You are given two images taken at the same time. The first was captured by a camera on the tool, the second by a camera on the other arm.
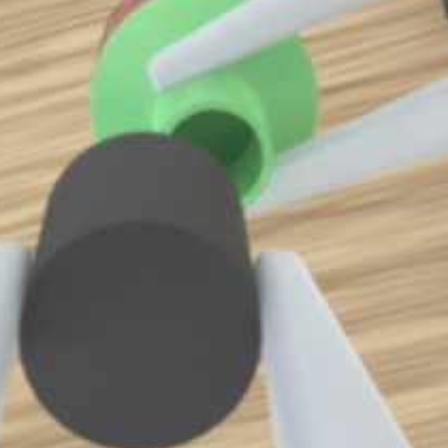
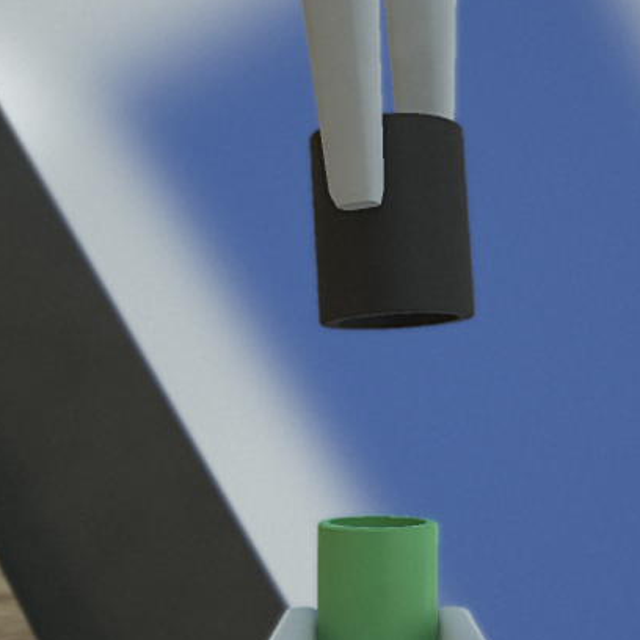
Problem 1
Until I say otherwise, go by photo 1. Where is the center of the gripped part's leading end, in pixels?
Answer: (144, 227)
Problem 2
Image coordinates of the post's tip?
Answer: (213, 158)
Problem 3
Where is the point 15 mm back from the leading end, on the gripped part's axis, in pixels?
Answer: (142, 286)
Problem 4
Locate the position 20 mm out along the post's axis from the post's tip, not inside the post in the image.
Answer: (220, 205)
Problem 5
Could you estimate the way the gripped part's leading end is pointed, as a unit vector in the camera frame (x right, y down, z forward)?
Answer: [-0.02, -0.13, 0.99]
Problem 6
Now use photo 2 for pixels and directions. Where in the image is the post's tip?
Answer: (377, 521)
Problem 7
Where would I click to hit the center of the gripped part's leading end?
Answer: (397, 321)
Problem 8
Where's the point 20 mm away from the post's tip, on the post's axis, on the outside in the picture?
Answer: (378, 366)
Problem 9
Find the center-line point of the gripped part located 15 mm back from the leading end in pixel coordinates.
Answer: (390, 214)
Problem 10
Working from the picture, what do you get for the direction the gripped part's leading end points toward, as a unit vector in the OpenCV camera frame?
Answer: [0.06, 1.00, -0.07]
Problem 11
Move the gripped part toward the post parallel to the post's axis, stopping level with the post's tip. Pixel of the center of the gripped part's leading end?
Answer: (397, 514)
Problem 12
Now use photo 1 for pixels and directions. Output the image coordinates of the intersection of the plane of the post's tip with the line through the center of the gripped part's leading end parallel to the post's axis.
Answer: (146, 163)
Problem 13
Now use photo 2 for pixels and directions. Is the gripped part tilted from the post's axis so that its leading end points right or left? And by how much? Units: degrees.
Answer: 3.6 deg right
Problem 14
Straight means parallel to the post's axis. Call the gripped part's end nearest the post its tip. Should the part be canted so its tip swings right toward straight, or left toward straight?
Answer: Left
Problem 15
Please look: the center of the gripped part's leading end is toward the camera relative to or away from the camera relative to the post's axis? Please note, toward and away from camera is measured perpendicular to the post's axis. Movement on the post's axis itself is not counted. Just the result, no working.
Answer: Away
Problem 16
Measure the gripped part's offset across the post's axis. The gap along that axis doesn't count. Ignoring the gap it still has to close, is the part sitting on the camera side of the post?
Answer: No
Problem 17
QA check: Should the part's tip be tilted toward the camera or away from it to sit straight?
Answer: The tip should be tilted 1.6° away from the camera.
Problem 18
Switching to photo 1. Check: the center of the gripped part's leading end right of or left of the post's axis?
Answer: Left
